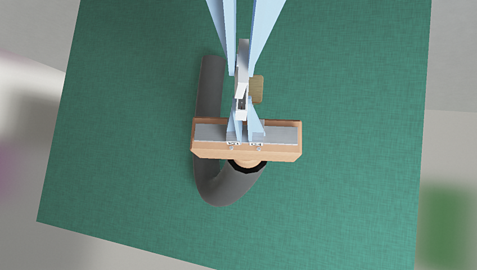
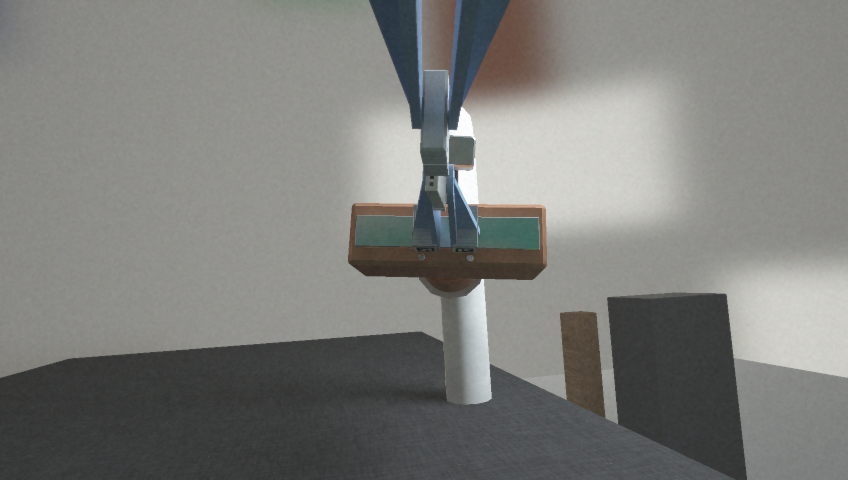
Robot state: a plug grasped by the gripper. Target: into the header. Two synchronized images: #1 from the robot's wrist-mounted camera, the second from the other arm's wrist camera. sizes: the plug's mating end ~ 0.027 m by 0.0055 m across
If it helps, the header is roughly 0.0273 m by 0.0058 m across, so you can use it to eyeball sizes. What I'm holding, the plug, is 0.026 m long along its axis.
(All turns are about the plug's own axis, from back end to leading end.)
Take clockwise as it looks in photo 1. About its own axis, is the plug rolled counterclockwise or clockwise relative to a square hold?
counterclockwise
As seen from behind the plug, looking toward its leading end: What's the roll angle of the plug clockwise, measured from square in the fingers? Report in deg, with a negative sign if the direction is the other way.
-2
